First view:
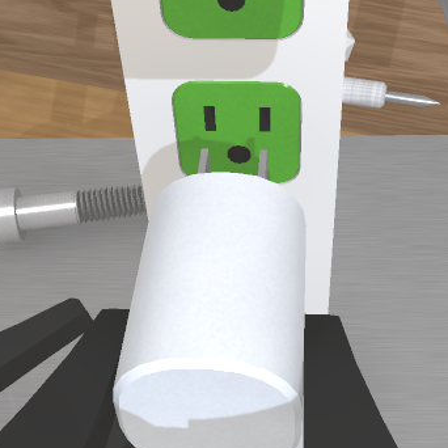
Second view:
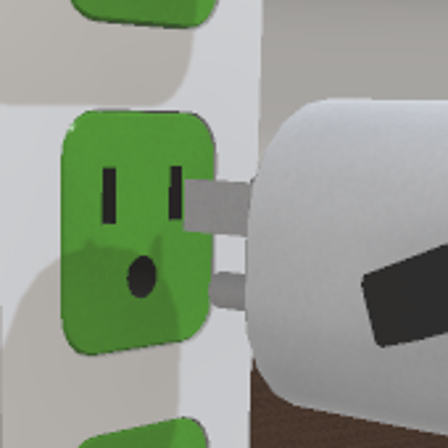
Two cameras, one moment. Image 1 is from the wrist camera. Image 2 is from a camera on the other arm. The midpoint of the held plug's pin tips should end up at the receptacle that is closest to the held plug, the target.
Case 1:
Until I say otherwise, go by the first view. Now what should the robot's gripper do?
It's lined up and straight, so slide it straight in.
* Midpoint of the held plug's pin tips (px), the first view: (235, 176)
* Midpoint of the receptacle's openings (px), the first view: (238, 136)
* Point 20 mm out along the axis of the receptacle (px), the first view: (231, 196)
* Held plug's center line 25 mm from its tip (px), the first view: (226, 261)
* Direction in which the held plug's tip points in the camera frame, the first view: [0.05, -0.70, 0.71]
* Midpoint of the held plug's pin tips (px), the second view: (218, 243)
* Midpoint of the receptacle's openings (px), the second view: (142, 233)
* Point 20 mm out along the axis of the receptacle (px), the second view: (257, 245)
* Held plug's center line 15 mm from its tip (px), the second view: (311, 253)
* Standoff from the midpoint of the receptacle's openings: 13 mm
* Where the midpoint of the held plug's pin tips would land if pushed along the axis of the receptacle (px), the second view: (144, 235)
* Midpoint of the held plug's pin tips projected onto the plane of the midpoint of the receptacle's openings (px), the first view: (239, 137)
